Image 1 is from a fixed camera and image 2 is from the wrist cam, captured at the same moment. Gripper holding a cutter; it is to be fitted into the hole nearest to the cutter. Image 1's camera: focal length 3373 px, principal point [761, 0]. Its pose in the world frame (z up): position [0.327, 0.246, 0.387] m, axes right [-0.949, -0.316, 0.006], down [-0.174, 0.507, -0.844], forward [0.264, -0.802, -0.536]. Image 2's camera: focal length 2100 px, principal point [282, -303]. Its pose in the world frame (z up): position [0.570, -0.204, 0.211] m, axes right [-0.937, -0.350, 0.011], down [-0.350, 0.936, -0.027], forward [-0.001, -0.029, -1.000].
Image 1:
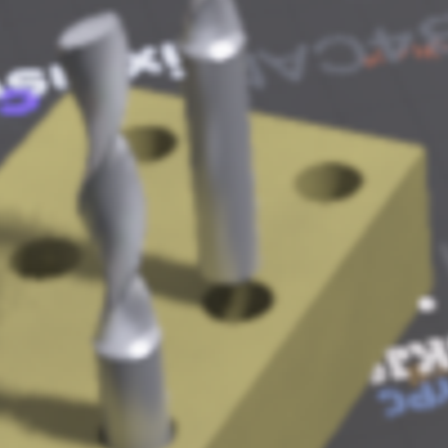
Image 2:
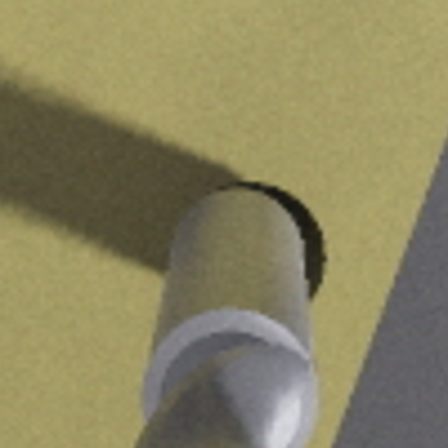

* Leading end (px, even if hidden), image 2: [237, 251]
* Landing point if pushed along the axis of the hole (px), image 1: [233, 294]
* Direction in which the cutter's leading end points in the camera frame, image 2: [-0.01, 0.07, 1.00]
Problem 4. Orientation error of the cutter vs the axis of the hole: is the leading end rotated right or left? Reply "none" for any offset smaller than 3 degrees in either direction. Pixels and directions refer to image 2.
none
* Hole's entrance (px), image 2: [250, 257]
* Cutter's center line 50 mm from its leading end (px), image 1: [208, 18]
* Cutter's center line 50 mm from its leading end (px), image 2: [229, 417]
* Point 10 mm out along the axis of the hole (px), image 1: [233, 254]
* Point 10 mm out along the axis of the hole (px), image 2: [249, 287]
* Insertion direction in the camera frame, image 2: [-0.01, 0.03, 1.00]
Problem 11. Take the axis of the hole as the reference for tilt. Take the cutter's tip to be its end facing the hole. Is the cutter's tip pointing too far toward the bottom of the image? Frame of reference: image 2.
Yes
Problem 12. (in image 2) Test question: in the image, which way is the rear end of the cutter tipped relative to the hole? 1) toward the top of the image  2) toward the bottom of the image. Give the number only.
1
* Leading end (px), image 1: [230, 270]
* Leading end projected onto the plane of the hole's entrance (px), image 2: [237, 237]
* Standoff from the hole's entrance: 5.3 mm
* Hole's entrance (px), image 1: [238, 300]
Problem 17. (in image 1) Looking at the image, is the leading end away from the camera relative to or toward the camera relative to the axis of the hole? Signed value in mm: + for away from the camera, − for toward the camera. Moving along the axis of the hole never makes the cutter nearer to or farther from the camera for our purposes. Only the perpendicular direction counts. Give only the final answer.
1.9
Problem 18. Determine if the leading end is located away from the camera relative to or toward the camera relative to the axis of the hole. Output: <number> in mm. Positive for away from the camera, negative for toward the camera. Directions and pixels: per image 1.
1.9
